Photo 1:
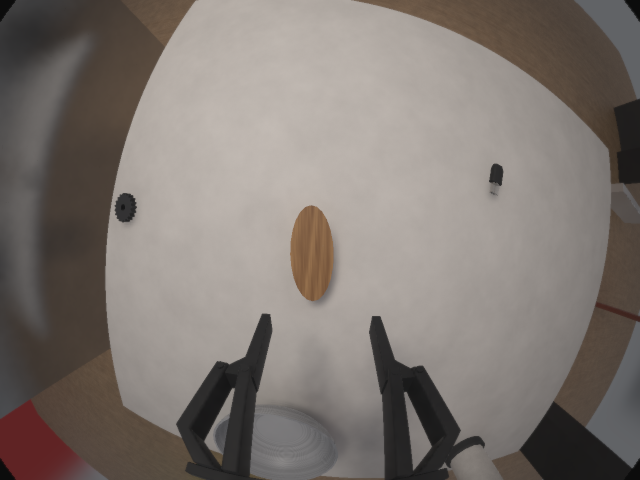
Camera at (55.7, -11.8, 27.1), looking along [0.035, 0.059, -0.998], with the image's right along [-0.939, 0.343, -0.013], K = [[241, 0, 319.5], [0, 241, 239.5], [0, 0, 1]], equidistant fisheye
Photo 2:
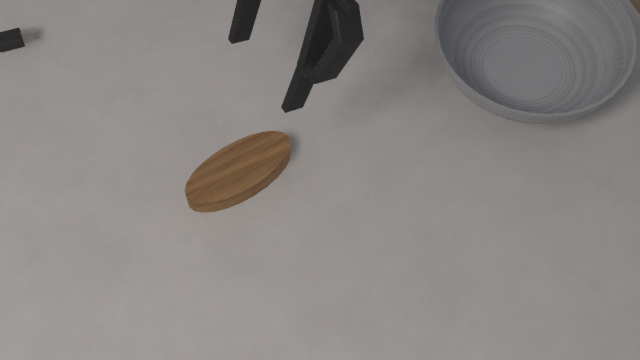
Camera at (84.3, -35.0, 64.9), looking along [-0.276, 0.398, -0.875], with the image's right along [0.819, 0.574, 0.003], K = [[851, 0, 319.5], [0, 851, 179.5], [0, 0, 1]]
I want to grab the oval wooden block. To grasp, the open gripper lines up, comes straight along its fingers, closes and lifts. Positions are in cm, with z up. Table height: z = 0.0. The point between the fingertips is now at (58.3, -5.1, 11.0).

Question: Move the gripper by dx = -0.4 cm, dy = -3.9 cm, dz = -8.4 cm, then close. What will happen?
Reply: The fingers miss it, and close on air.

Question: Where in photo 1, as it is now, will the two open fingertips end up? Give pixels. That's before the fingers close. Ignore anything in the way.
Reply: (277, 255) and (347, 257)

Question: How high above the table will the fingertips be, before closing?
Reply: 2.6 cm
